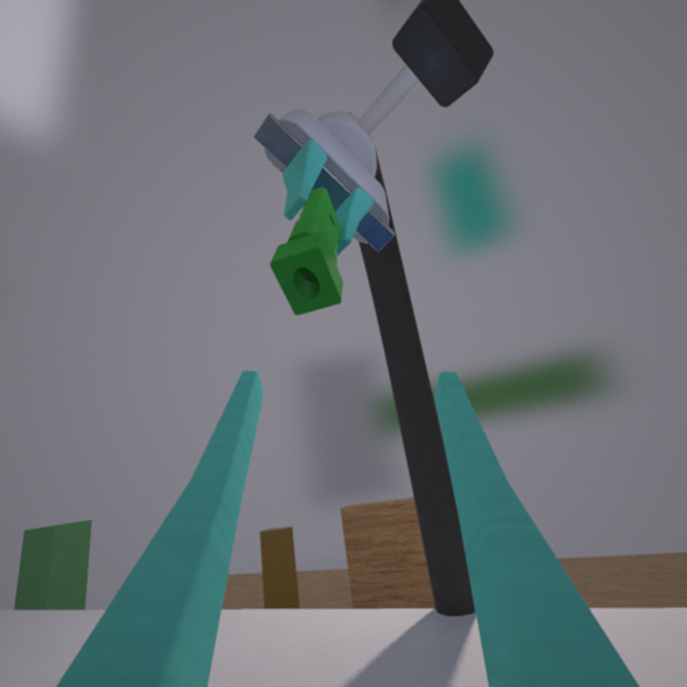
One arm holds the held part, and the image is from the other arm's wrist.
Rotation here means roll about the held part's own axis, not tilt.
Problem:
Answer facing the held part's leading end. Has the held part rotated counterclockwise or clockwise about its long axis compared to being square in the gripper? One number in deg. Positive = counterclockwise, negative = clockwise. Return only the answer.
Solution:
-29

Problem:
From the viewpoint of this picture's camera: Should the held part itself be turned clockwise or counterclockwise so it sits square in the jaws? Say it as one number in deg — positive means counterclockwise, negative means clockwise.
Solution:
29

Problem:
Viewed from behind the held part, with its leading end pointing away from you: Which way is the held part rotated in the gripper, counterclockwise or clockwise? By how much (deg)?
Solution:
29° counterclockwise

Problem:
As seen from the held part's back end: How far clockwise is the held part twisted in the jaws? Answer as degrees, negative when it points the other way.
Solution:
-29
